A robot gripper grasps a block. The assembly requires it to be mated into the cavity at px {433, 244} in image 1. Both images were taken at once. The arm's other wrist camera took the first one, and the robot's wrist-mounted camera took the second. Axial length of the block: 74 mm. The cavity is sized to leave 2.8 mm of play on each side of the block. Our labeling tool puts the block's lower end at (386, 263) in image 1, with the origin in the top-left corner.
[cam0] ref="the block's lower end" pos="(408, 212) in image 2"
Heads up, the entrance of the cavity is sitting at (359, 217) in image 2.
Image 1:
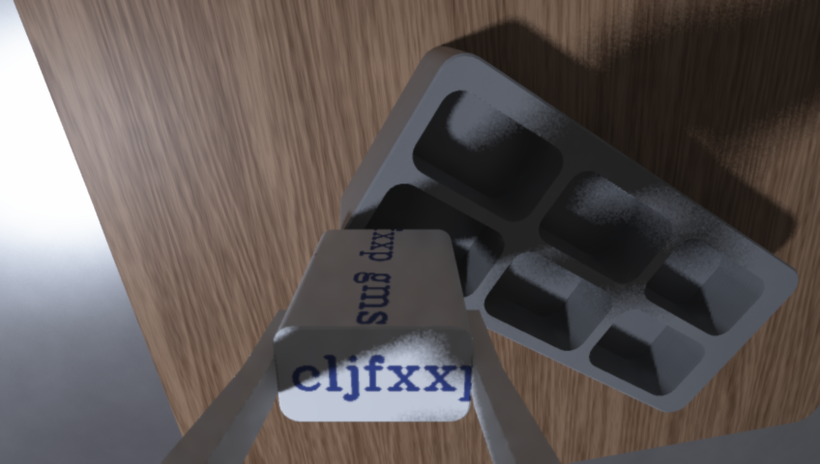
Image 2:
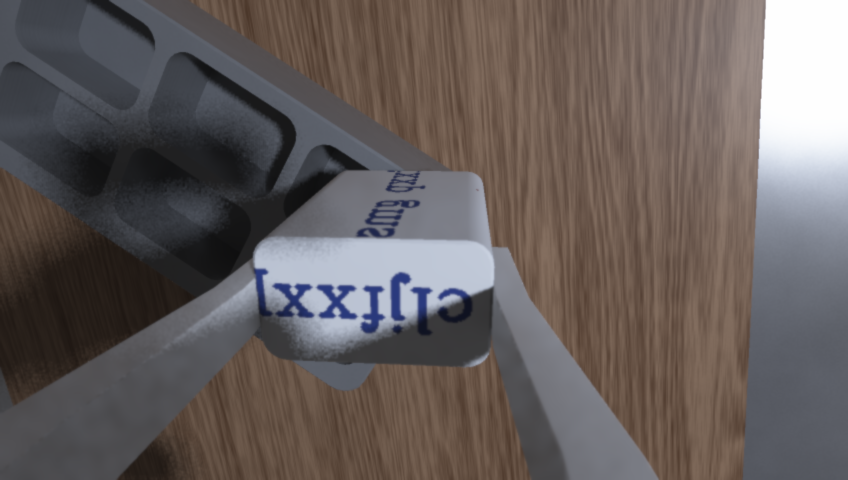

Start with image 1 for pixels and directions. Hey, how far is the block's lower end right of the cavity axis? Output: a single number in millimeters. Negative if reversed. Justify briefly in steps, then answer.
Leading end at (386, 263), cavity at (433, 244)
Gap along the axis ≈ 7.1 mm
Pushed straight in, it lands at (384, 256)
Its miss has a component of 50.1 px left
Scale that way ≈ 2.38 px/mm
Offset = 50.1 / 2.38 = 21.1 mm
So: -21.1
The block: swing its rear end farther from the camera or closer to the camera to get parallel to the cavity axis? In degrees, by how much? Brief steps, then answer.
Leading end at (386, 263)
50 mm back along its center line: (379, 329)
If it were straight, that would be at (397, 336)
The difference has a component of 10.8 px closer to the camera
At about 2.68 px/mm, that's 10.8 / 2.68 = 4.0 mm
Its rear end leans asin(4.0 / 50) = 5° that way, so its leading end points farther from the camera
So: Farther, 5°
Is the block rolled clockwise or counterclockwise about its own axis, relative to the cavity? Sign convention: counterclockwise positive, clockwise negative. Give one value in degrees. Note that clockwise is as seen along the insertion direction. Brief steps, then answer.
Across its leading end, its midline runs from (323, 263) to (448, 263)
Matched to the cavity, that would run from (330, 233) to (439, 293)
So it's rolled about 31° counterclockwise
So: 31
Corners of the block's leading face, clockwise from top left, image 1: (321, 230), (449, 230), (447, 295), (325, 295)
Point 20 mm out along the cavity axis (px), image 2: (341, 231)
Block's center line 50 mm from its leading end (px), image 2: (388, 265)
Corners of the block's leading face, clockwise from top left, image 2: (335, 171), (482, 173), (479, 252), (340, 249)
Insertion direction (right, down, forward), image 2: [0.20, -0.25, 0.95]
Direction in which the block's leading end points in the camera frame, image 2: [0.08, -0.31, 0.95]
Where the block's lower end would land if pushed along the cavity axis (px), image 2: (412, 208)
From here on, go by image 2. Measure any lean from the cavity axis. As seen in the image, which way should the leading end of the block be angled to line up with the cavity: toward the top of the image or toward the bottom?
bottom
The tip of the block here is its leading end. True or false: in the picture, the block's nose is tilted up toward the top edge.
True
